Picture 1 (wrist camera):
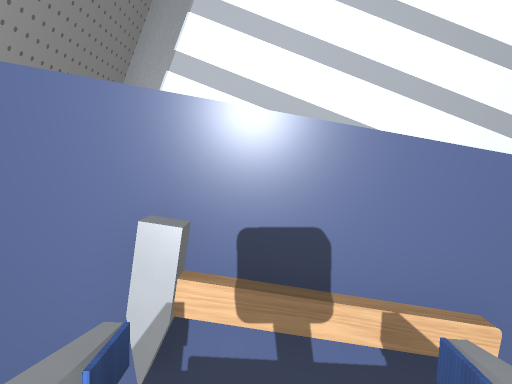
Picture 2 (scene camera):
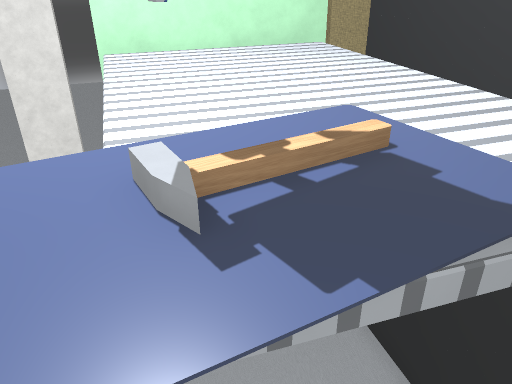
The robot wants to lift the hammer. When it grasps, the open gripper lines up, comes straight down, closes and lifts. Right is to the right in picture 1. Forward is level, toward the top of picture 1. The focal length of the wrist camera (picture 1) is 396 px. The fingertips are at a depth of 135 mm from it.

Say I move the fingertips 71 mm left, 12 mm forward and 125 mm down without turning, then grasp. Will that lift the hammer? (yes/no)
yes

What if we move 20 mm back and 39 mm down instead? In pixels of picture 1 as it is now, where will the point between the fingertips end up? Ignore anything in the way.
(278, 352)

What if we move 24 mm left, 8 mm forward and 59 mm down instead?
(227, 277)

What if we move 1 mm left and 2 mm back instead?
(279, 357)
